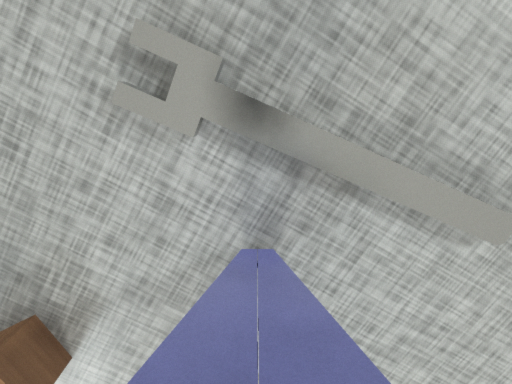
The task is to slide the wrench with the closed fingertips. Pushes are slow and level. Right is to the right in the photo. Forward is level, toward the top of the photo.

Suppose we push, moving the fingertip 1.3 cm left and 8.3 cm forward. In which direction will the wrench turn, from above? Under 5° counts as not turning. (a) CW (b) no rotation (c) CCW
a
